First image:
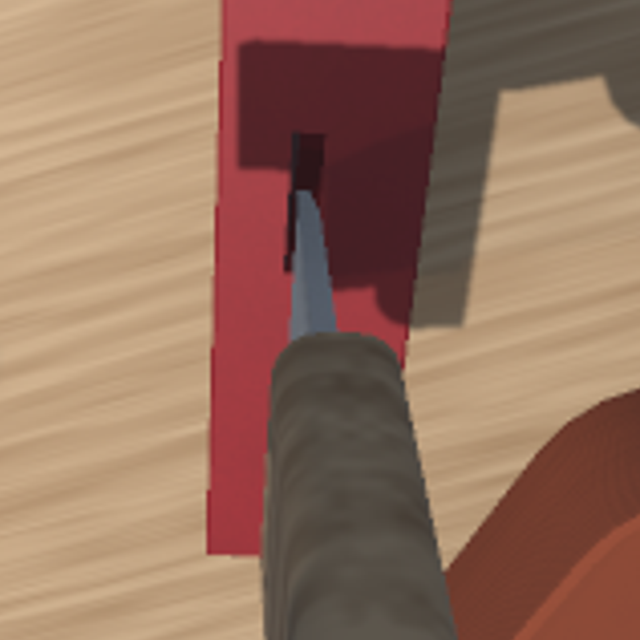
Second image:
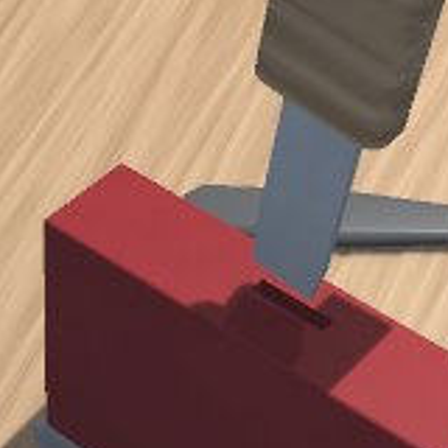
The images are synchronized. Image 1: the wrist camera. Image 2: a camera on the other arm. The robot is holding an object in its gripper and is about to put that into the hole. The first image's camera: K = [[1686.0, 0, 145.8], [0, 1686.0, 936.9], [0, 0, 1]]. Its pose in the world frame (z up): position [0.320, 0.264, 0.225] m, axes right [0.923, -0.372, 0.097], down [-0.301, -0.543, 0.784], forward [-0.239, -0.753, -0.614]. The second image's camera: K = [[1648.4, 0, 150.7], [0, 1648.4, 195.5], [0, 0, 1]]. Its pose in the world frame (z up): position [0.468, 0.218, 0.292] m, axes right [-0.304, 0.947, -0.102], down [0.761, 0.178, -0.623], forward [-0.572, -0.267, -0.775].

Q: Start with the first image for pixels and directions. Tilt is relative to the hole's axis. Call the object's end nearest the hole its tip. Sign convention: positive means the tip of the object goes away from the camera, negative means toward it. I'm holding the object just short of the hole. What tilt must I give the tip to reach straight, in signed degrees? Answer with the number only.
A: -8.7
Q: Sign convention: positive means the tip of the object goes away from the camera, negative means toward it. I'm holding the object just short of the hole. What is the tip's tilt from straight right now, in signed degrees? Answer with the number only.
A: 8.7
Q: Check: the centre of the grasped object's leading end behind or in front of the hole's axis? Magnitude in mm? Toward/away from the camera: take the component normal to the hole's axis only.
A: Behind, 2 mm
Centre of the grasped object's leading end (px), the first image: (299, 251)
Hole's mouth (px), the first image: (303, 205)
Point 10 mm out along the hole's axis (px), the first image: (297, 258)
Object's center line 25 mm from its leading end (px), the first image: (313, 360)
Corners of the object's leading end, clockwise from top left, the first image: (298, 189), (309, 189), (300, 309), (291, 309)
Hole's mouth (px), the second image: (291, 304)
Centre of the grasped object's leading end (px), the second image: (283, 278)
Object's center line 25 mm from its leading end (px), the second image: (307, 185)
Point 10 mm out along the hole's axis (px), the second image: (297, 261)
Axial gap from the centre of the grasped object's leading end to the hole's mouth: 5 mm
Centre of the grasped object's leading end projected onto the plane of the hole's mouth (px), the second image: (281, 298)
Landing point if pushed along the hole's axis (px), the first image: (302, 226)
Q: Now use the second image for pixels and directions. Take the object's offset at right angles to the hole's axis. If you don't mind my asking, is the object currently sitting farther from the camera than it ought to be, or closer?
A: farther
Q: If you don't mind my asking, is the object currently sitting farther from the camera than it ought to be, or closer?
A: farther
